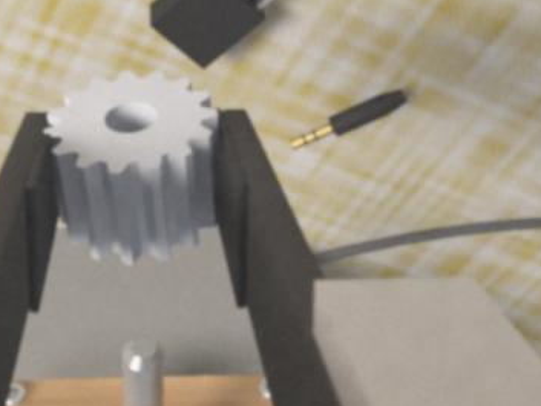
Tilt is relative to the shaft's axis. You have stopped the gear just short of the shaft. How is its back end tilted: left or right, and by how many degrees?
Left, 5°
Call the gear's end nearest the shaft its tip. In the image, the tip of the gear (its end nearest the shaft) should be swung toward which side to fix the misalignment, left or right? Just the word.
left
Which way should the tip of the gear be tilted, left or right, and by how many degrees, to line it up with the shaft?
Left, 5 degrees
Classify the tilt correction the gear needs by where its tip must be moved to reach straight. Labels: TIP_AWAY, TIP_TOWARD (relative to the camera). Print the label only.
TIP_AWAY
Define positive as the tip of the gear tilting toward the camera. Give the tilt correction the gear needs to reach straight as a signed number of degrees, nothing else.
-3
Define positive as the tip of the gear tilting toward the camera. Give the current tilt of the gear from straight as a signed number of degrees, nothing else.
3
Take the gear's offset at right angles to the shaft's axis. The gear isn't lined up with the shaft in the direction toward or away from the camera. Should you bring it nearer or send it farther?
Farther
